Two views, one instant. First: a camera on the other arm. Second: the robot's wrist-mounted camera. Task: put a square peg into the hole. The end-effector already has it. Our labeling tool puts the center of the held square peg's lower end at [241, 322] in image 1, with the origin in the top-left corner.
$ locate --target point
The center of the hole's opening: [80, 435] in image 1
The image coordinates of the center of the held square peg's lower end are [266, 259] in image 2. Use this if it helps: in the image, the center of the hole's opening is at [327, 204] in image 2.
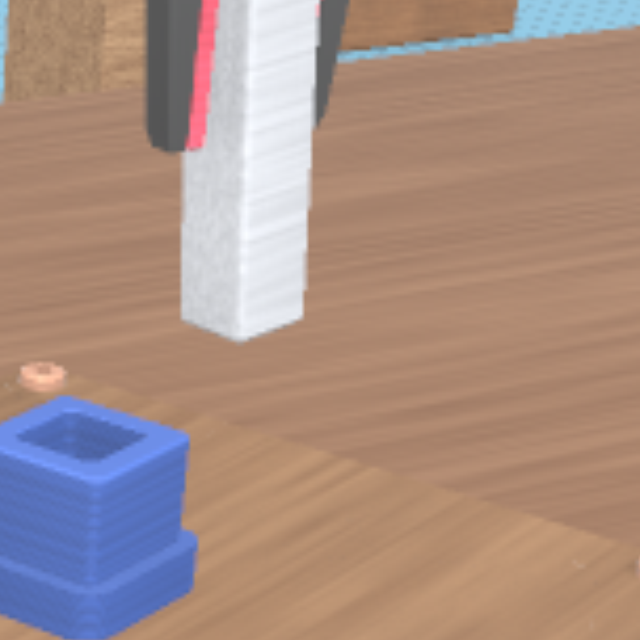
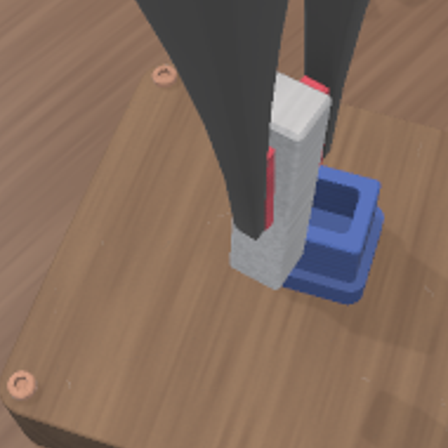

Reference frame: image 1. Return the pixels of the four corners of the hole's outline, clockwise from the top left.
[10, 436], [70, 408], [151, 434], [91, 463]
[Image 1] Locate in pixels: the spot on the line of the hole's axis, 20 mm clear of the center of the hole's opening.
[94, 249]
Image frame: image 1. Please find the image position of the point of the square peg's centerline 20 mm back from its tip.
[247, 136]
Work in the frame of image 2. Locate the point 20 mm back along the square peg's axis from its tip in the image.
[275, 191]
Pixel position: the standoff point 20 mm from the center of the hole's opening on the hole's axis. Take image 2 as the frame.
[335, 142]
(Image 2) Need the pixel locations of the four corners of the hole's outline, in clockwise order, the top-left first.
[308, 175], [361, 189], [347, 234], [292, 219]
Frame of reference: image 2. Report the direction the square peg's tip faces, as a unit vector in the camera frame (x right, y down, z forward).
[-0.06, 0.49, 0.87]
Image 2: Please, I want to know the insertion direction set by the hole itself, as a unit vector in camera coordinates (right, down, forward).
[0.00, 0.44, 0.90]
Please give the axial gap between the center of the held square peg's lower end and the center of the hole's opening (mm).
8.7 mm
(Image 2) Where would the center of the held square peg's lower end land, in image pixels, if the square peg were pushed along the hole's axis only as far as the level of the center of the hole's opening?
[265, 282]
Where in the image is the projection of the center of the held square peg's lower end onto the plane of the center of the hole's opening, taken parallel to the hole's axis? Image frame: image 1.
[232, 399]
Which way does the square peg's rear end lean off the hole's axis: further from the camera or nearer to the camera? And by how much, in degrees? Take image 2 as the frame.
further, 3°
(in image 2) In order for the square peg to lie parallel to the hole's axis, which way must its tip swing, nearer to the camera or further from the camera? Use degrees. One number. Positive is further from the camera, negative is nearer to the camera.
3
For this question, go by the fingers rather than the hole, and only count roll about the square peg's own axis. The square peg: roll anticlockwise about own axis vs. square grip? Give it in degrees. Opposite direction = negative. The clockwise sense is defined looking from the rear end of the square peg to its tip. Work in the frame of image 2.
5
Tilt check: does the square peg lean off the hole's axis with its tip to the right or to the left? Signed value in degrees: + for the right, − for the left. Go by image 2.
-3
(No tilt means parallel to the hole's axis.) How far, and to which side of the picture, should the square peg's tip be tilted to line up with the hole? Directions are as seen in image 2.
3° to the right
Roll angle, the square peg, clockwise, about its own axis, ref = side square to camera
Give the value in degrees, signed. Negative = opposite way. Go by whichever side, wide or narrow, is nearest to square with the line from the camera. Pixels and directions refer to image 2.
24
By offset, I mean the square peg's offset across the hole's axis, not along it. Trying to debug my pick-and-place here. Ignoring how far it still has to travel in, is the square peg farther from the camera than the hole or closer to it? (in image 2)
Closer
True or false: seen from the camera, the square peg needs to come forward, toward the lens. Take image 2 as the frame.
False
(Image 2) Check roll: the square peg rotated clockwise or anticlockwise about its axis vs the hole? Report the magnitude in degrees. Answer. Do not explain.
clockwise, 13°
